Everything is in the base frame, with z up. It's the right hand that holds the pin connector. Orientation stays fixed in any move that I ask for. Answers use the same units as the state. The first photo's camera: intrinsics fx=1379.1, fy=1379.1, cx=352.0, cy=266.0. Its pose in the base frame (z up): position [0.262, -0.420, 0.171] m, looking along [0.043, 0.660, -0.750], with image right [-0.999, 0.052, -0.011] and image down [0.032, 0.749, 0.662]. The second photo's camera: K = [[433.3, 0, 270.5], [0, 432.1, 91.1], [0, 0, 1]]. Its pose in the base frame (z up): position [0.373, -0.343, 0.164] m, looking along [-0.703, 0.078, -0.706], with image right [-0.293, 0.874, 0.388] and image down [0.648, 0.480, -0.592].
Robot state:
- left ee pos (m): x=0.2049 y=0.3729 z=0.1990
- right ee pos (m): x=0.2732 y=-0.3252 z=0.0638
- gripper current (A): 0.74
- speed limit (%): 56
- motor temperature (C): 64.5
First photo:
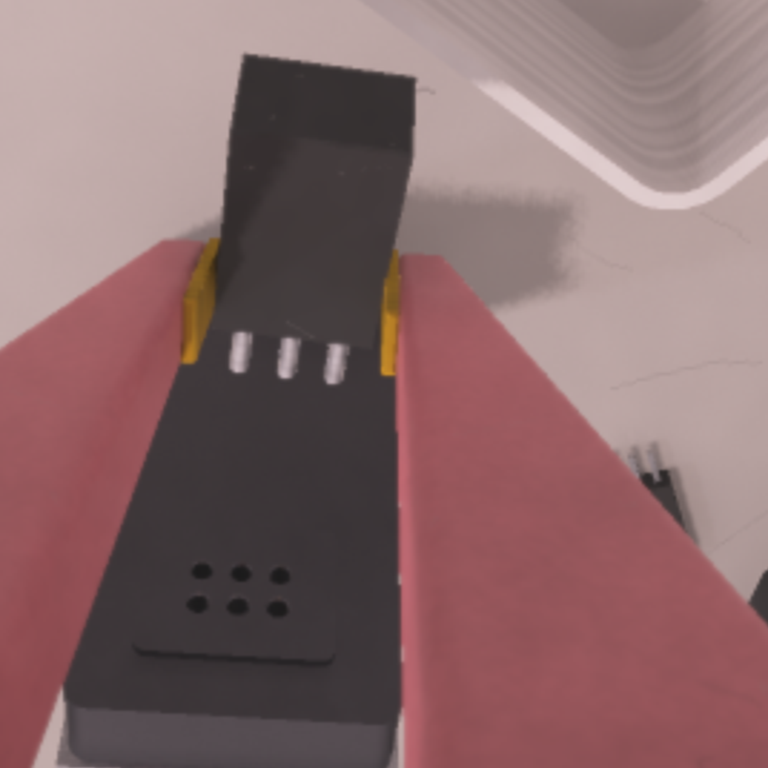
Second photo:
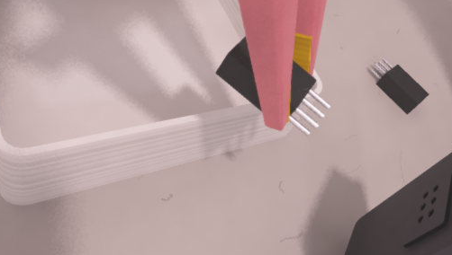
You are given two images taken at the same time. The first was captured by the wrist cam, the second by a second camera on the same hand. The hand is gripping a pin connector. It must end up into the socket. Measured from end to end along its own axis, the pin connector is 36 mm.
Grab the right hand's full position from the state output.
x=0.2732 y=-0.3252 z=0.0638

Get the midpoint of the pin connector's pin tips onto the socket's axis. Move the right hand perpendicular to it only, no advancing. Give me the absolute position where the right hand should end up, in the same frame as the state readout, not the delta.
x=0.2769 y=-0.3257 z=0.0642
